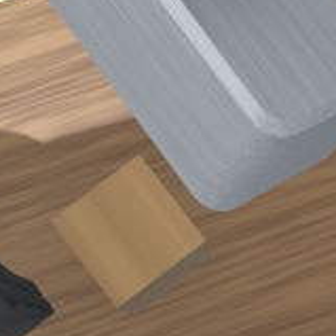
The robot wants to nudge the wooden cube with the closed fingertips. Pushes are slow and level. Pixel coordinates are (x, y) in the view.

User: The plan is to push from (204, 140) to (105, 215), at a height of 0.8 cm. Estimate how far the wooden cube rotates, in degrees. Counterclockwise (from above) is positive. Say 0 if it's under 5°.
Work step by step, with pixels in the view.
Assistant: In the view, it goes mostly left.
The center of mass is at (136, 240). Projected to the push's height, it's at (139, 244).
The push's line passes above the center of mass.
Pushing left, above the center of mass, turns it counterclockwise.
Answer: 33
